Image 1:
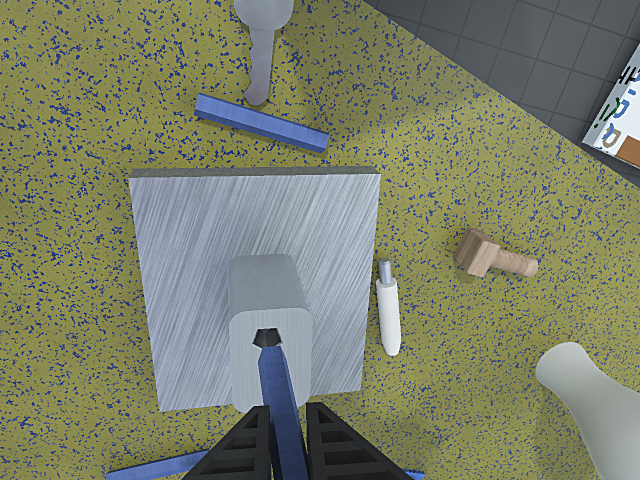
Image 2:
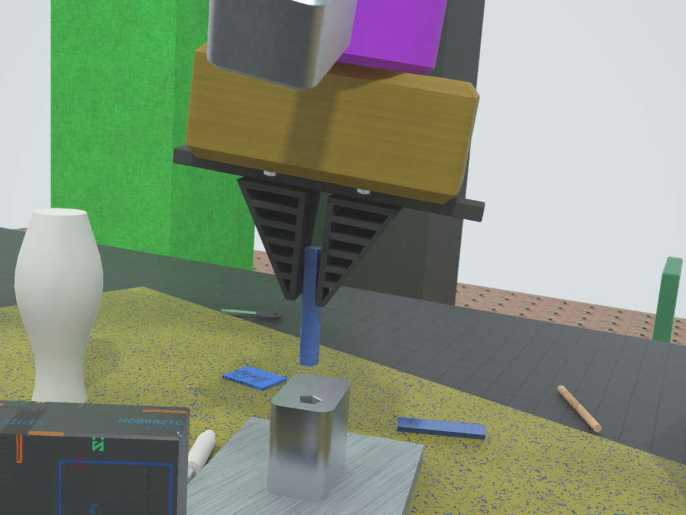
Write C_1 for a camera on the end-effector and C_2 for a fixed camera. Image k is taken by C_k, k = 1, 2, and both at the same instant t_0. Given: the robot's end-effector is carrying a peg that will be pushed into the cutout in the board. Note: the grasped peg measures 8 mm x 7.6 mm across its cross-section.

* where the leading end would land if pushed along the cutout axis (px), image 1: (266, 320)
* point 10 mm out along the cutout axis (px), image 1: (270, 359)
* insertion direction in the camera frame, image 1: [-0.19, -0.42, 0.89]
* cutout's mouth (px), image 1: (267, 339)
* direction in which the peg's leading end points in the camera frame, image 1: [-0.21, -0.41, 0.89]
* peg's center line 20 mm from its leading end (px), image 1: (281, 407)
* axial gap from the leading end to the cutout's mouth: 17.8 mm

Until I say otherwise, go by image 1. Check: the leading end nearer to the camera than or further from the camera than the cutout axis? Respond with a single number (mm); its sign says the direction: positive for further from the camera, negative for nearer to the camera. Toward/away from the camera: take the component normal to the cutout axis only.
-7.2
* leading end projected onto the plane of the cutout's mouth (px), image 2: (305, 405)
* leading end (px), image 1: (271, 356)
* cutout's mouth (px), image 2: (309, 399)
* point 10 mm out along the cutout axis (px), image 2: (311, 376)
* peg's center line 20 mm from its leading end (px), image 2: (310, 314)
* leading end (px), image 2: (308, 363)

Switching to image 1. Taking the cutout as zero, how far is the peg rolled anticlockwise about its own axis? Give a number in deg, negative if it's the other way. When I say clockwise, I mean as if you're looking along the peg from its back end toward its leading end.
2
